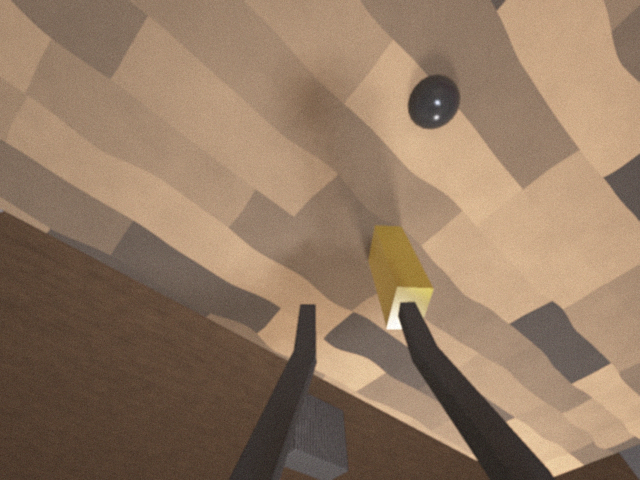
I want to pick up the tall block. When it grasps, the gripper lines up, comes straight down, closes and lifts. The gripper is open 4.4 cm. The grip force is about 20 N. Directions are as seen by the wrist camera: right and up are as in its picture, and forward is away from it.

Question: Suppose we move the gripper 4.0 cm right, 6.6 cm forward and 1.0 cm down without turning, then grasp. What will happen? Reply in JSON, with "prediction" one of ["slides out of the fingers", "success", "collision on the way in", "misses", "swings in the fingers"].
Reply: {"prediction": "success"}
